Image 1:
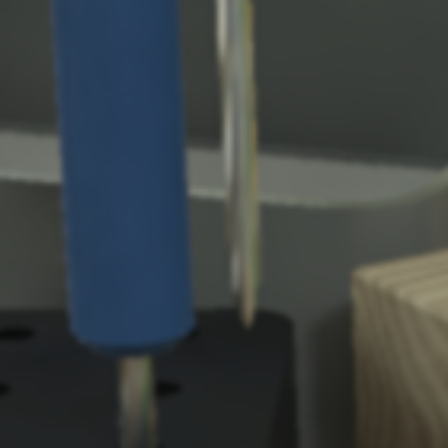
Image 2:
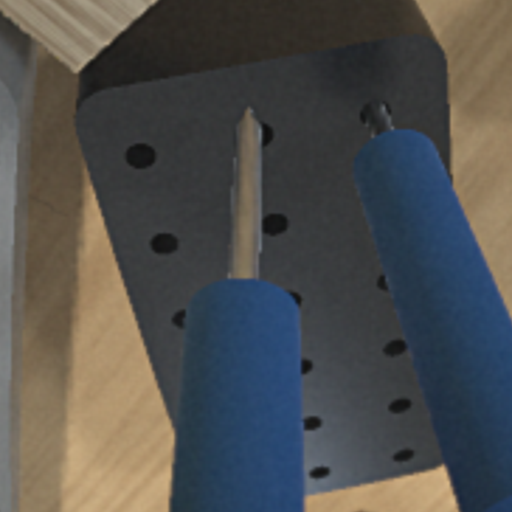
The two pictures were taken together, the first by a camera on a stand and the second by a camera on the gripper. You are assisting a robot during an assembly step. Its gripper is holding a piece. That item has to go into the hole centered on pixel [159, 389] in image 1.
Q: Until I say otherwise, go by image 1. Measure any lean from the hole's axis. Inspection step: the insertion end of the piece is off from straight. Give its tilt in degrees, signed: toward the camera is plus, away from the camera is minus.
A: 7°
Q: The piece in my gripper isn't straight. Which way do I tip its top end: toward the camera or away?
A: Toward the camera.
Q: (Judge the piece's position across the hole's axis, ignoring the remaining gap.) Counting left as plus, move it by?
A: 9.1 mm
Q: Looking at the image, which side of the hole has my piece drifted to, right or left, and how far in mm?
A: Right, 9.1 mm
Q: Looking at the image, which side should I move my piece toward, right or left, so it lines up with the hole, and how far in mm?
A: Left, 9.1 mm
